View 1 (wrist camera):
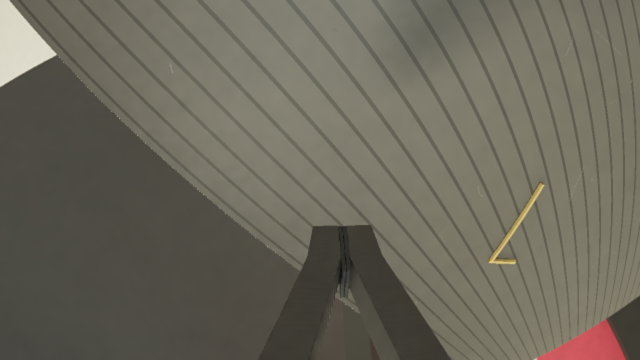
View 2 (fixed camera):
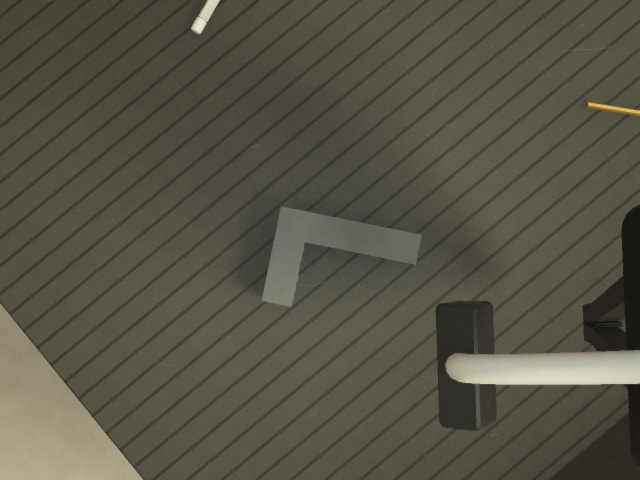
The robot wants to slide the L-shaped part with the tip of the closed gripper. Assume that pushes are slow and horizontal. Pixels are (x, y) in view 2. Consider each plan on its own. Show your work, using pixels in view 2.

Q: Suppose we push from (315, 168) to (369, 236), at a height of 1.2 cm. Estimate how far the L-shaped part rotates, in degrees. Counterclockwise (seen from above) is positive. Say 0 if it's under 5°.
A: Center of mass: (327, 247)
Looking along the push, its line passes 2.9 cm left of the center of mass.
Pushing on the left turns it clockwise.
Answer: -22

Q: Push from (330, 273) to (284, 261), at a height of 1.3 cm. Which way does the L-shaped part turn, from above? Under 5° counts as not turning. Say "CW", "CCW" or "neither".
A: Center of mass: (327, 247)
Looking along the push, its line passes 1.8 cm left of the center of mass.
Pushing on the left turns it clockwise.
Answer: CW

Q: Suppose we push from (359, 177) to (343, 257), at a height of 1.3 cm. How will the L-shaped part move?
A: Center of mass: (327, 247)
Looking along the push, its line passes 1.3 cm left of the center of mass.
Pushing on the left turns it clockwise.
Answer: It slides, and turns clockwise by about 25° (seen from above).
